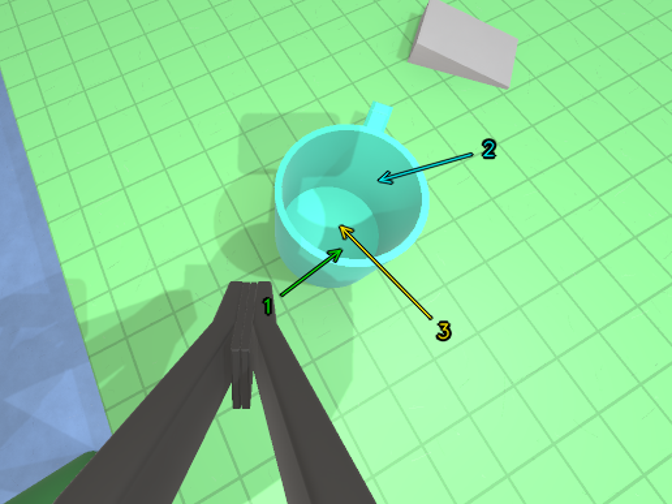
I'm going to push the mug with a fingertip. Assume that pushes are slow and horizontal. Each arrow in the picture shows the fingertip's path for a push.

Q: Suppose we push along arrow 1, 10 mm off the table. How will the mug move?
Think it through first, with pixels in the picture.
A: The push goes from (281, 295) to (340, 250).
In the picture, it goes mostly right.
The center of mass is at (339, 210). Projected to the push's height, it's at (333, 221).
The push's line passes below the center of mass.
Pushing right, below the center of mass, turns it counterclockwise.
Answer: It slides, and turns counterclockwise by about 25° (seen from above).
